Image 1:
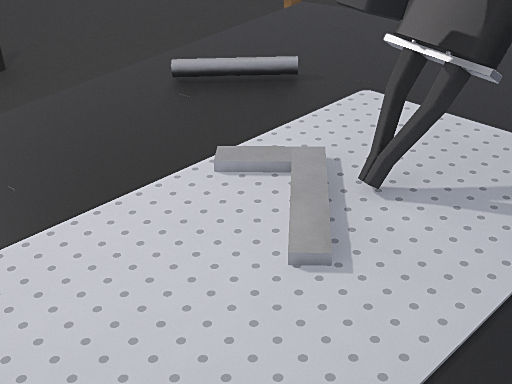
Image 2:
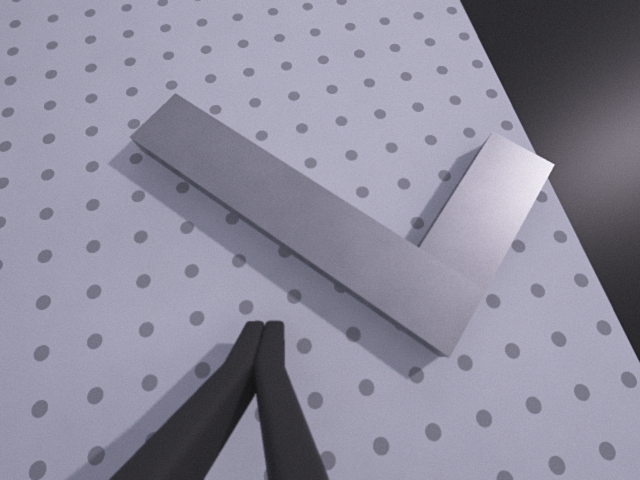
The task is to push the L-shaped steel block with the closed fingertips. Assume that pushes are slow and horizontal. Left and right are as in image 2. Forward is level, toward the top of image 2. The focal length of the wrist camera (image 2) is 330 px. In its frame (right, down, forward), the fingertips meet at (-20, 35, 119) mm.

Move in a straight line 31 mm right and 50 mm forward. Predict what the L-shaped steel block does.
It slides along with almost no turn.

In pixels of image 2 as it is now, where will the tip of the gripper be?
(347, 210)
